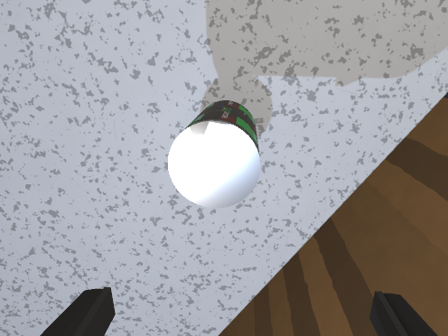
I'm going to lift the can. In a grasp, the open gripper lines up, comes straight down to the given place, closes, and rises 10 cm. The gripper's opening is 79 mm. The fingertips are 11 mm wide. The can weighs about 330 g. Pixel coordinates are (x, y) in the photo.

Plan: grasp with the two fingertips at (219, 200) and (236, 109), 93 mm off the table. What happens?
It's held firmly, and lifts cleanly.
